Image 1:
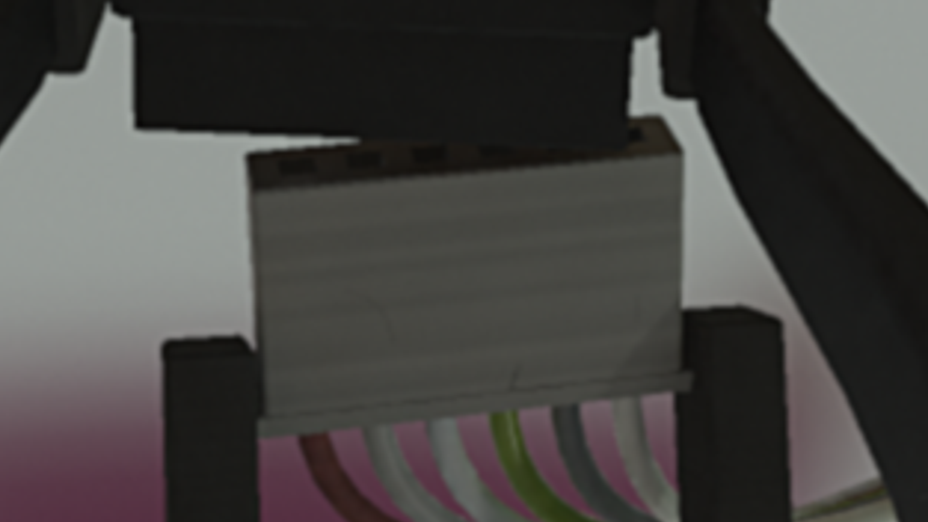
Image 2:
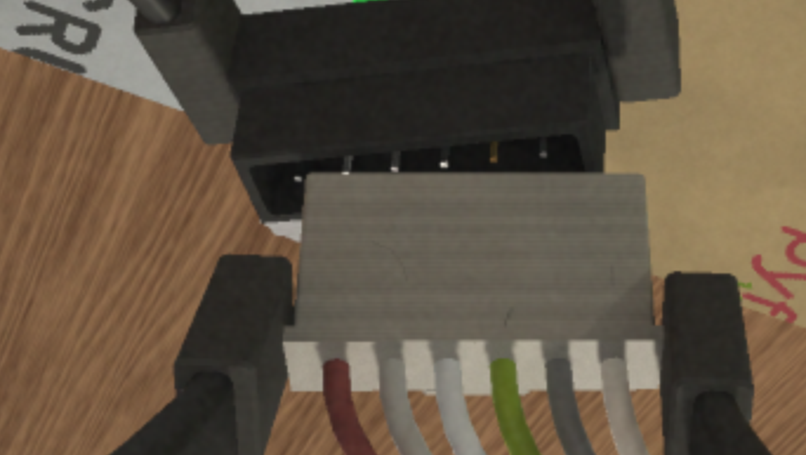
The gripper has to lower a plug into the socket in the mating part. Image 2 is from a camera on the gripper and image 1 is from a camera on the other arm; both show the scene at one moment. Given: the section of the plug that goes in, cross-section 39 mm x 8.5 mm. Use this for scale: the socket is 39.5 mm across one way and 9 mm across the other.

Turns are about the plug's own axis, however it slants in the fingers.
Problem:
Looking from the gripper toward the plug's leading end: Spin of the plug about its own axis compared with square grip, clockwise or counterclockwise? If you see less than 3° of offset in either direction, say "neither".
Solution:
neither
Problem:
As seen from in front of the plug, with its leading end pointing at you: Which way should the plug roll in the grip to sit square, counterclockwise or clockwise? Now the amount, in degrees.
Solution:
0°
